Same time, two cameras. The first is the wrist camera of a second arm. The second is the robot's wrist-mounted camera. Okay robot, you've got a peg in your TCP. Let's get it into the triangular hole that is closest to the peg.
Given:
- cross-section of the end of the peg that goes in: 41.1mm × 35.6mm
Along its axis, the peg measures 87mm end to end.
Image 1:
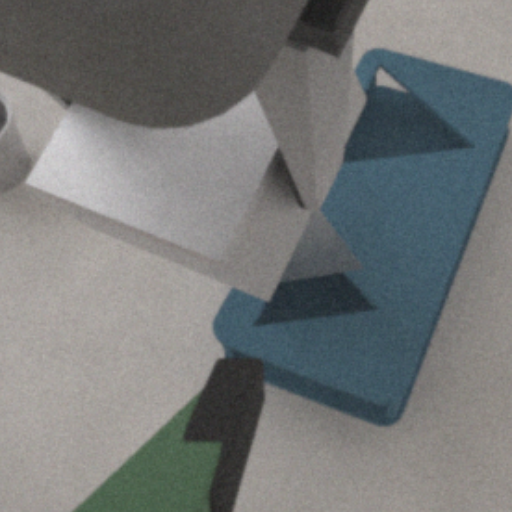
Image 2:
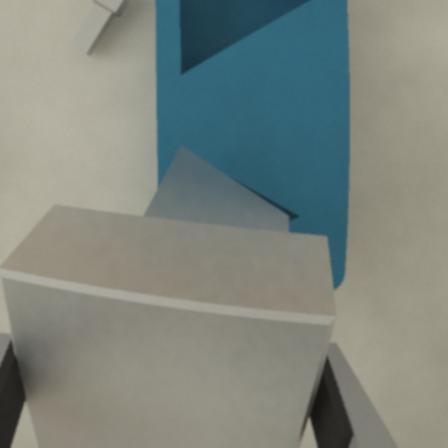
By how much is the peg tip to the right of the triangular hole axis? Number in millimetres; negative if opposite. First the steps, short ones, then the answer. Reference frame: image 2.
Tip at (215, 206), triangular hole at (231, 217)
Gap along the axis ≈ 13.3 mm
Pushed straight in, it lands at (215, 199)
Its miss has a component of 16.0 px left
Scale that way ≈ 2.85 px/mm
Offset = 16.0 / 2.85 = 5.6 mm
Answer: -5.6

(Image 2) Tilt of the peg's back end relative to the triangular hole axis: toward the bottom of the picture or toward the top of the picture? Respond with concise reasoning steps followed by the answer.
Tip at (215, 206)
50 mm back along its center line: (189, 299)
If it were straight, that would be at (218, 248)
The difference has a component of 54.8 px toward the bottom of the picture
At about 4.01 px/mm, that's 54.8 / 4.01 = 13.7 mm
Its back end leans asin(13.7 / 50) = 16° that way, so its tip points toward the top of the picture
Answer: down

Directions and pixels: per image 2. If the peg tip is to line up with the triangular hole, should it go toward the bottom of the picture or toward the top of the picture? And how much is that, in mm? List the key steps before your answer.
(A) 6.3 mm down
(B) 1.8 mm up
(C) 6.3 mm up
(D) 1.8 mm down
Tip at (215, 206), triangular hole at (231, 217)
Gap along the axis ≈ 13.3 mm
Pushed straight in, it lands at (215, 199)
Its miss has a component of 17.7 px toward the top of the picture
Scale that way ≈ 2.8 px/mm
Offset = 17.7 / 2.8 = 6.3 mm
Answer: A

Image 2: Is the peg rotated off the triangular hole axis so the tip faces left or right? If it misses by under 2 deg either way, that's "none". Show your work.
Tip at (215, 206)
50 mm back along its center line: (189, 299)
If it were straight, that would be at (218, 248)
The difference has a component of 28.5 px left
At about 4.27 px/mm, that's 28.5 / 4.27 = 6.7 mm
Its back end leans asin(6.7 / 50) = 8° that way, so its tip points right
Answer: right

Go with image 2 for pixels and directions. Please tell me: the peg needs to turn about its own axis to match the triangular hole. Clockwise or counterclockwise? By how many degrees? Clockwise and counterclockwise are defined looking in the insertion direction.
5 deg counterclockwise

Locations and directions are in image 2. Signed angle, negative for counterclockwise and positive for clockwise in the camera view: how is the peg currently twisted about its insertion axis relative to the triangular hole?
5°

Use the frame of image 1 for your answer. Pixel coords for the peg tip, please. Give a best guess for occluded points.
(302, 245)

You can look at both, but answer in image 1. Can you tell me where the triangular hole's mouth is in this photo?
(312, 286)

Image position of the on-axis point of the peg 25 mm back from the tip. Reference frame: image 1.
(275, 217)

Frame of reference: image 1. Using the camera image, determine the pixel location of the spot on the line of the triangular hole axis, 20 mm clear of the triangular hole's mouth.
(307, 255)

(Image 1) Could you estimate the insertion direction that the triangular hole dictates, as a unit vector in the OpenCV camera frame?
[0.00, 0.52, 0.85]

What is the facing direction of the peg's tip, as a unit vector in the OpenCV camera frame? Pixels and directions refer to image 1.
[0.23, 0.32, 0.92]

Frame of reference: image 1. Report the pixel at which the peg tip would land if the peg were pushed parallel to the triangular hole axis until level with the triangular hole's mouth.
(305, 266)
